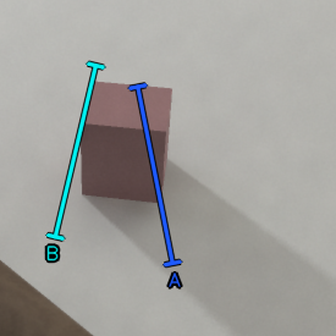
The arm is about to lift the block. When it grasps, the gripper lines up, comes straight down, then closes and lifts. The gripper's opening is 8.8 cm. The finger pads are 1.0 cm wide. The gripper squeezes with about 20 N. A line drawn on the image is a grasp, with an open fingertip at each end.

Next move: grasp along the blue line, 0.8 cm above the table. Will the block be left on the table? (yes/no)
no
